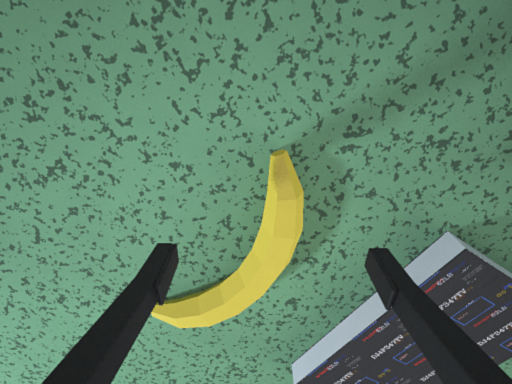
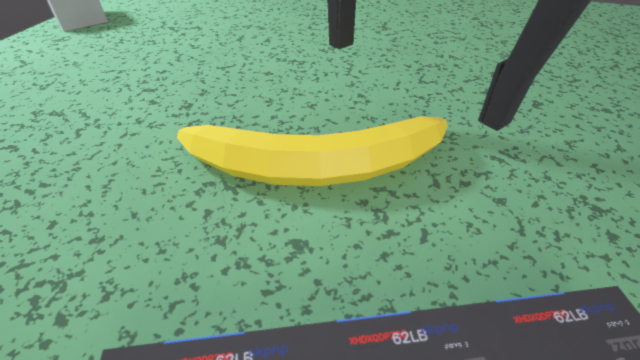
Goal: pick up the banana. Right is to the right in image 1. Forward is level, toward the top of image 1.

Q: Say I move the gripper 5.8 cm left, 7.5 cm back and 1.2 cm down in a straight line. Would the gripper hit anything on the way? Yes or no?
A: No
